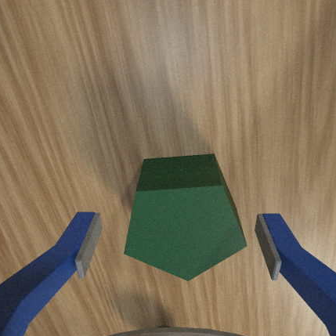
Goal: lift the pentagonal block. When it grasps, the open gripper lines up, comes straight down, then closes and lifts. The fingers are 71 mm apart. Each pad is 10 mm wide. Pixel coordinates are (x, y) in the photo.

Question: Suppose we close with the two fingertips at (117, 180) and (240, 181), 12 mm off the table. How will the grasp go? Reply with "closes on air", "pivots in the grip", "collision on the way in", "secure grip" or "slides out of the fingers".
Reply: secure grip
